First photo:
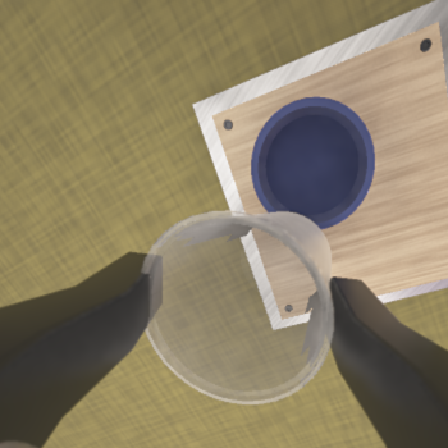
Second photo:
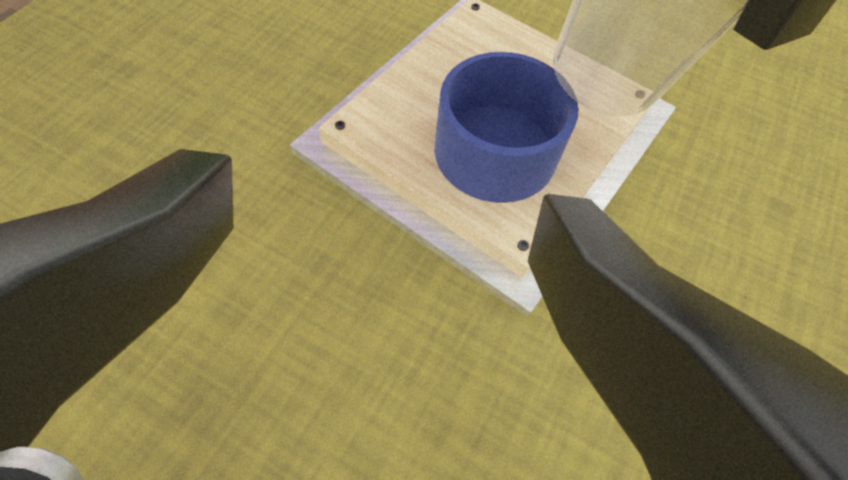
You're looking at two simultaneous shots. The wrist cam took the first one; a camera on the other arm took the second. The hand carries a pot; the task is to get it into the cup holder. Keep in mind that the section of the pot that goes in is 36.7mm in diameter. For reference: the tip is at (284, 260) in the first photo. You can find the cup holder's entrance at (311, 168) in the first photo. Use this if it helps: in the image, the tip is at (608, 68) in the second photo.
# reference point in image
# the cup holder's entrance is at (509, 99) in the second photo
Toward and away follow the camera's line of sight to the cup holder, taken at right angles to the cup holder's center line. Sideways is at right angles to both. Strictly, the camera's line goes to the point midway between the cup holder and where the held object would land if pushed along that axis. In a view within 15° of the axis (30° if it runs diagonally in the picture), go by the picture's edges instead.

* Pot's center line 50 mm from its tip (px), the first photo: (242, 304)
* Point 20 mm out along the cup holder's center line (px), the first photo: (311, 170)
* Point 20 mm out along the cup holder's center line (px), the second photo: (523, 48)
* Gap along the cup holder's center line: 4.2 mm
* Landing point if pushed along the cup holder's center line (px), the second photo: (603, 78)
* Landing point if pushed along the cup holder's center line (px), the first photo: (284, 257)
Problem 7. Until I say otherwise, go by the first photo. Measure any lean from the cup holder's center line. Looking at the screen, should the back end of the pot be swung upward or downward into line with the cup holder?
downward
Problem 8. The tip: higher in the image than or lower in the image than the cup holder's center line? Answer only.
Lower
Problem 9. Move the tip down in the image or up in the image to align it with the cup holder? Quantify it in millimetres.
Up, 32.9 mm
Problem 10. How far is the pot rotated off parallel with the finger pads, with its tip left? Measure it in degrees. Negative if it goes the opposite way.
-16
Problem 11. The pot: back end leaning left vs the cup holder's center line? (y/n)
Yes
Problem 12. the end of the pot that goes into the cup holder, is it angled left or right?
right
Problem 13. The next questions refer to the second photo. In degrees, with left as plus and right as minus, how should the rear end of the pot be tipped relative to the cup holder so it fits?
+6°
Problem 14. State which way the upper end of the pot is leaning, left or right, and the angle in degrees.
Right, 6 degrees
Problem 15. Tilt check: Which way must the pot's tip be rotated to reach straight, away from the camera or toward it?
The tip must be rotated 6° toward the camera.
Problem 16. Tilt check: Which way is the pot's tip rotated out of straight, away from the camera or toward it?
The tip is rotated 6° away from the camera.
